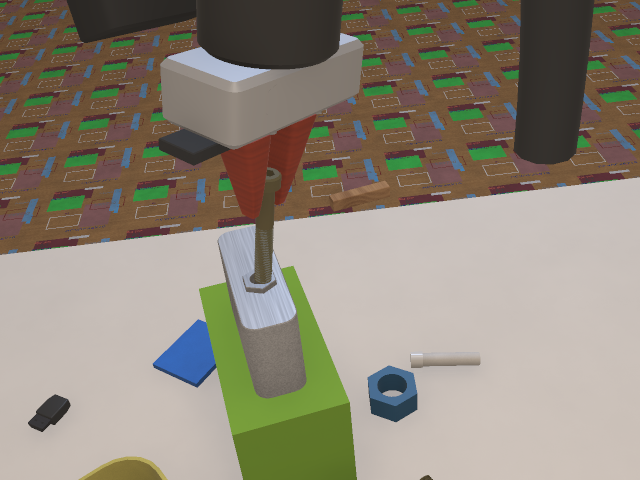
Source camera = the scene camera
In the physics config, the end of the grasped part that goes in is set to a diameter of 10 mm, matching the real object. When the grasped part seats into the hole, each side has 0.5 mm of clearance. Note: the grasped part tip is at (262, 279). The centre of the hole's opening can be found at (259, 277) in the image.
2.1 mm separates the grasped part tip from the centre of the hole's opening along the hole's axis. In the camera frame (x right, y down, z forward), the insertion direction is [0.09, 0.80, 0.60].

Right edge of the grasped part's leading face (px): (271, 278)
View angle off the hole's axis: 50.9 degrees
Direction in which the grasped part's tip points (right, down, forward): [-0.07, 0.84, 0.54]
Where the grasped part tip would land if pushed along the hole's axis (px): (263, 282)

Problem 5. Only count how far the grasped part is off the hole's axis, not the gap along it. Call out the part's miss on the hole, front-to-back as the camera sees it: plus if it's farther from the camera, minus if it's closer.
-4.3 mm

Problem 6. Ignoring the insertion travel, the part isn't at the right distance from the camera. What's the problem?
It's too close to the camera.

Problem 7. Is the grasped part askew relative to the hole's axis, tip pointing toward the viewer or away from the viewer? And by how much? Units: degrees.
2.7 degrees toward

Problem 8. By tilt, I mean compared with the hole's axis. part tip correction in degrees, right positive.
9.5

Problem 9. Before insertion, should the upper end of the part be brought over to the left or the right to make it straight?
left

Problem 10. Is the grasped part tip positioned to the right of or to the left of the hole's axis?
Right
